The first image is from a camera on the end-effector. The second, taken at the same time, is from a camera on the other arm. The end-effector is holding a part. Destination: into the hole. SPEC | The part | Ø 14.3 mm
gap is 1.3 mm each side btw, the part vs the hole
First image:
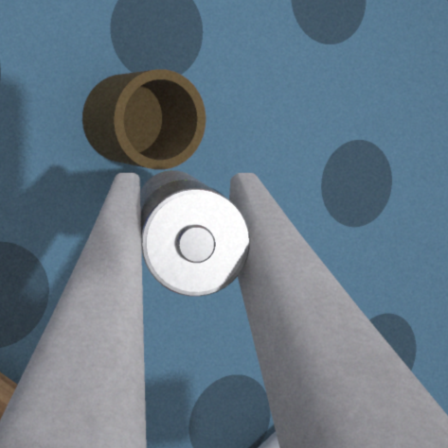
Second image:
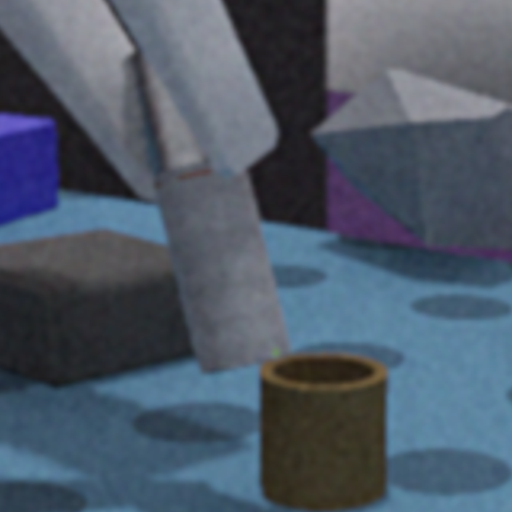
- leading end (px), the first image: x=172, y=205
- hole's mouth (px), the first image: x=161, y=119
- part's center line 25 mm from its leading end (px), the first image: x=181, y=219
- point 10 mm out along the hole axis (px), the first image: x=182, y=120
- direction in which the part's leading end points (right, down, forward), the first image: [0.00, -0.02, 1.00]
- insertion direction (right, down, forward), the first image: [-0.37, -0.06, 0.93]
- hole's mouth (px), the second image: x=323, y=370
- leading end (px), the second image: x=247, y=365
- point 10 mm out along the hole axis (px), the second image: x=323, y=312
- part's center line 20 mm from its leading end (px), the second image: x=215, y=240
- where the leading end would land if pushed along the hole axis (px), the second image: x=247, y=393
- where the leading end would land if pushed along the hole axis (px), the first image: x=163, y=202
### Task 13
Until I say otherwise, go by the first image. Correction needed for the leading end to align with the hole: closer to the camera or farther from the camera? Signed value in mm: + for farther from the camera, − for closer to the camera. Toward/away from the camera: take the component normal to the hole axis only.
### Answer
-4
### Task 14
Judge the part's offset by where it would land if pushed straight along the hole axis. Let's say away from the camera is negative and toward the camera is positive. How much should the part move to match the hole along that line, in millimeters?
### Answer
+4 mm
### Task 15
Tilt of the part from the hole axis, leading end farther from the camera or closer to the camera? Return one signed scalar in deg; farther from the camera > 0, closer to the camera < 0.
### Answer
22.0
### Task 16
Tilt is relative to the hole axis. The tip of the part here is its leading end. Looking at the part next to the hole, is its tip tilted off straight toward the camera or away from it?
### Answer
Its tip is tilted off away from the camera.
